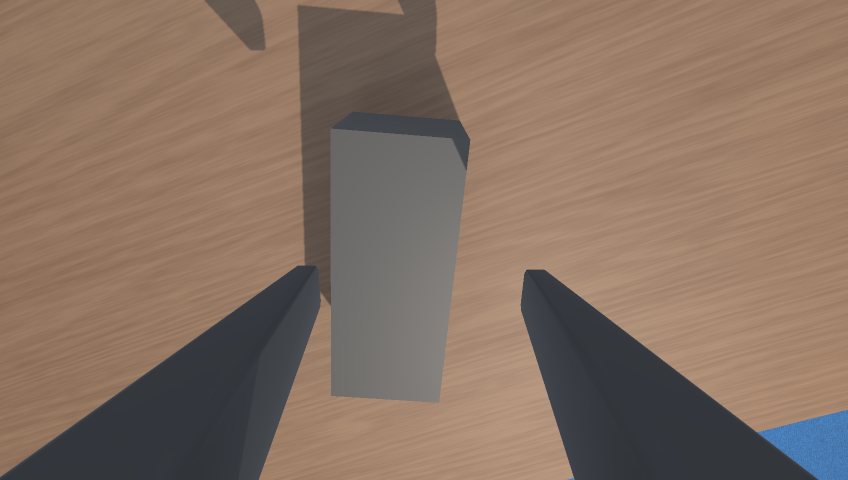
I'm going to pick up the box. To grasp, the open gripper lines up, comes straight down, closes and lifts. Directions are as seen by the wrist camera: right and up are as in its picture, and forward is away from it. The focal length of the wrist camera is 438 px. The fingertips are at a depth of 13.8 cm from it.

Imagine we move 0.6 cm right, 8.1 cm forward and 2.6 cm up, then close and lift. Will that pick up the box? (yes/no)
no

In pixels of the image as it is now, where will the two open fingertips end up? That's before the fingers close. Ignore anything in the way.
[370, 216] and [498, 219]

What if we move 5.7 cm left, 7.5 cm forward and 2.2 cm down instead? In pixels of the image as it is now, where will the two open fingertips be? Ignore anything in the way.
[238, 313] and [370, 316]

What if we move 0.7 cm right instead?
[340, 286] and [543, 289]
